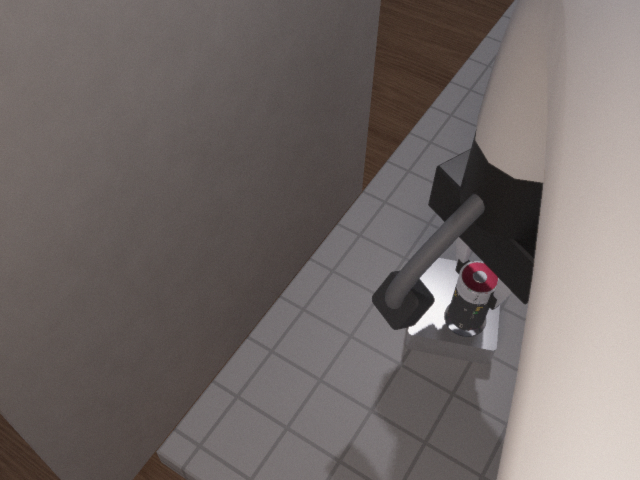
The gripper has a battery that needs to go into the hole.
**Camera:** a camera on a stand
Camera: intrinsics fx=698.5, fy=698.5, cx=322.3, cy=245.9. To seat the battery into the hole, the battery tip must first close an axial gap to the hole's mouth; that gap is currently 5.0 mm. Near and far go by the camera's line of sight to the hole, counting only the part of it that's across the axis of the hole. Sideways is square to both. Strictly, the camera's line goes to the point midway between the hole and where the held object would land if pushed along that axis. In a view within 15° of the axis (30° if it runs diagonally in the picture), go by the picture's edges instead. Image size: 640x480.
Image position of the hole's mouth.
(465, 318)
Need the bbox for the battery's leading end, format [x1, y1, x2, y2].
[447, 298, 484, 330]
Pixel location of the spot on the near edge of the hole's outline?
(459, 333)
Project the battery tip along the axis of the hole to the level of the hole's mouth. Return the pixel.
(465, 317)
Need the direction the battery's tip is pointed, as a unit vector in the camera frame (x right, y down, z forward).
[-0.01, 0.58, 0.81]
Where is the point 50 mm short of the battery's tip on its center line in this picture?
(477, 284)
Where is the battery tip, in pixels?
(466, 314)
